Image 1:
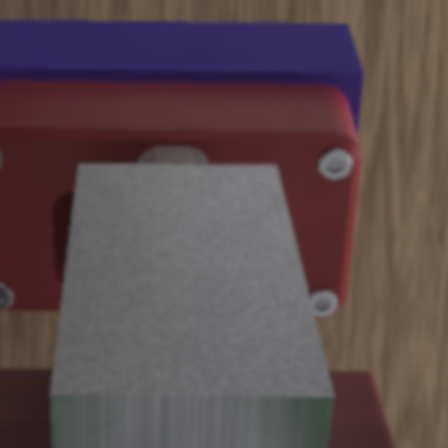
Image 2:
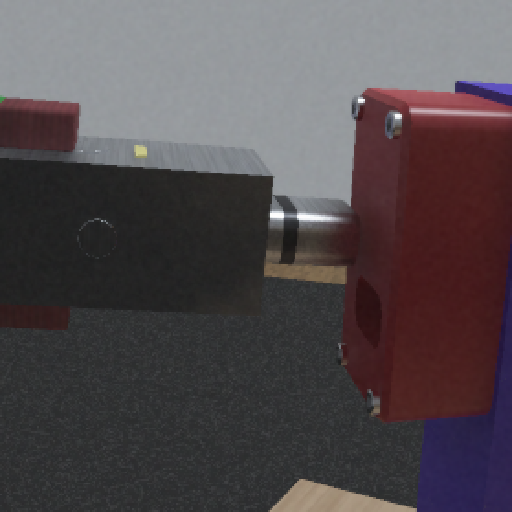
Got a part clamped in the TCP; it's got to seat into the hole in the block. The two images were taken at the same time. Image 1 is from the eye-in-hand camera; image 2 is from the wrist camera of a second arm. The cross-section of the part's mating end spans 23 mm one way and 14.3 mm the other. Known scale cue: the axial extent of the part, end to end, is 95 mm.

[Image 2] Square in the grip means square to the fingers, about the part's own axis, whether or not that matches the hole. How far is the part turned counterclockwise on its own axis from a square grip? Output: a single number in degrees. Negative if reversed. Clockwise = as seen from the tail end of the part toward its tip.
0
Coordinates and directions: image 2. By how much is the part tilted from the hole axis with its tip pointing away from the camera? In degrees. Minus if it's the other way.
1
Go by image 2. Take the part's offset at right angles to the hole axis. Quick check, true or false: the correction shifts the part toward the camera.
True
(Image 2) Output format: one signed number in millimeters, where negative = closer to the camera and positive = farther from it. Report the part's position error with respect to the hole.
6.0
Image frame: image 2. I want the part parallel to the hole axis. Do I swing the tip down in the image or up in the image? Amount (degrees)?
up, 3 degrees
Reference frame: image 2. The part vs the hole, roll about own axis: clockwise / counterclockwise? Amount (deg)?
clockwise, 1 degree
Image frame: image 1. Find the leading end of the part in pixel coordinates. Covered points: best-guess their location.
(172, 198)
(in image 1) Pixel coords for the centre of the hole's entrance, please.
(88, 242)
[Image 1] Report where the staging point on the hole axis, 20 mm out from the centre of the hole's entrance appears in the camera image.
(78, 289)
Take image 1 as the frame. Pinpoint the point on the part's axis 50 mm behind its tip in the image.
(178, 328)
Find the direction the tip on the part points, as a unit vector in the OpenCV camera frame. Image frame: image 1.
[0.00, -0.55, 0.84]
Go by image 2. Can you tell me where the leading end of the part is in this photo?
(348, 232)
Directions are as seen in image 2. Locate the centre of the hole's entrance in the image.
(367, 311)
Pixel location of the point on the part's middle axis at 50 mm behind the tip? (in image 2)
(156, 221)
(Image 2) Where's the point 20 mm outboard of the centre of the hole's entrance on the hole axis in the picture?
(290, 313)
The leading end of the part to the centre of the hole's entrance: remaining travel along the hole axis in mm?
3.1 mm
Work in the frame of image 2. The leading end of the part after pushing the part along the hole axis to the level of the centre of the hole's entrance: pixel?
(359, 232)
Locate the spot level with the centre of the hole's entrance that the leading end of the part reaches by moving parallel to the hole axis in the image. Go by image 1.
(172, 191)
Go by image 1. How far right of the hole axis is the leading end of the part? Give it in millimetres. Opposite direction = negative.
15.6
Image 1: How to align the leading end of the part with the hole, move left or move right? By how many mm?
left, 15.6 mm
